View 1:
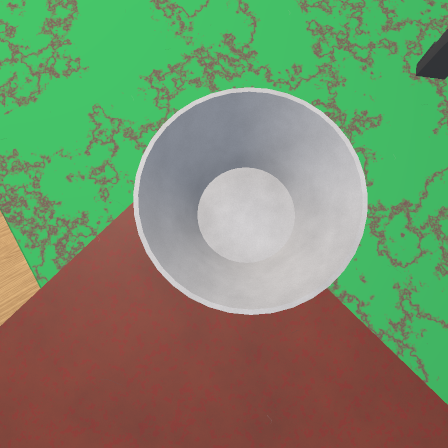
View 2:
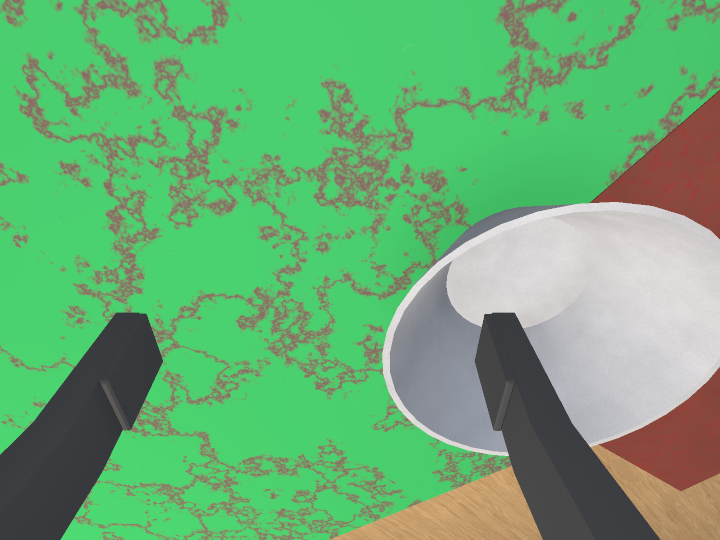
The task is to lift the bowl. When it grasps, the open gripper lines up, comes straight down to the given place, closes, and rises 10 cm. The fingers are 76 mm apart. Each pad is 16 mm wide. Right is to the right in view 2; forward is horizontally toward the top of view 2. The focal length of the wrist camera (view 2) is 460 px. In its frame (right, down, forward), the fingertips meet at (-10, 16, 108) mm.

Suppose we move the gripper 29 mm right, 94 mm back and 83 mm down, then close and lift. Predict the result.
It swings in the fingers, since they grip too far from its center of mass.

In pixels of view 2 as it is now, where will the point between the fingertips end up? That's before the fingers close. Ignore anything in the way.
(398, 358)

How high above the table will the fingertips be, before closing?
60 mm
